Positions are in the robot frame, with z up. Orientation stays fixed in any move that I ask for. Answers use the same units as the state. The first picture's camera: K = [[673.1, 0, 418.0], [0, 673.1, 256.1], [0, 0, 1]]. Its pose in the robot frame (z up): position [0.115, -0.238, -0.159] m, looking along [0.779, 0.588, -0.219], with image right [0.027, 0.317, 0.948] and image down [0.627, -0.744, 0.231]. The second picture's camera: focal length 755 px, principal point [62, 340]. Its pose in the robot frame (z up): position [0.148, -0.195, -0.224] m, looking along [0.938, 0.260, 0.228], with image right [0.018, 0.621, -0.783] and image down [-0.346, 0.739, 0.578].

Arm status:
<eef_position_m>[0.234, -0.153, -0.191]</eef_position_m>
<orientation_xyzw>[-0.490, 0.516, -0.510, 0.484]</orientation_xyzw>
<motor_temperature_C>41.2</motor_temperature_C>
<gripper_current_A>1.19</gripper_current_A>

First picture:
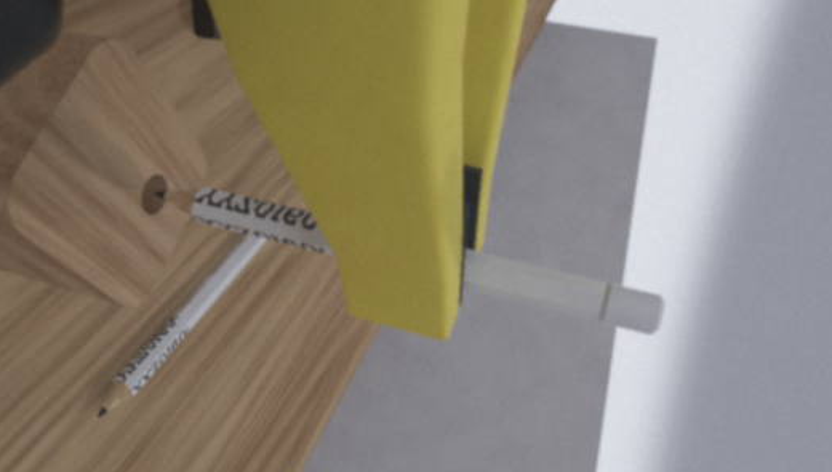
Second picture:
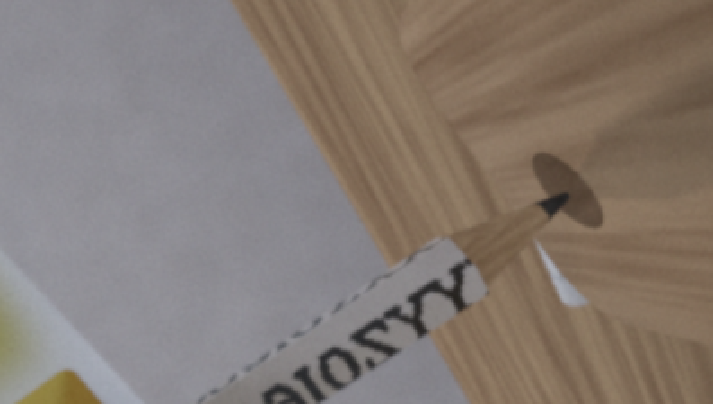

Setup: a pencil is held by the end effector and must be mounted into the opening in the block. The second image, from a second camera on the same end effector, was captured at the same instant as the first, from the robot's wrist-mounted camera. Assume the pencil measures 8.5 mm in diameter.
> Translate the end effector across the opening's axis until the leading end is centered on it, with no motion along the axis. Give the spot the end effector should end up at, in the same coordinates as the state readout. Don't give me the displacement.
[0.234, -0.153, -0.191]
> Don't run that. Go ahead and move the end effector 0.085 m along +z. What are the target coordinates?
[0.234, -0.153, -0.106]
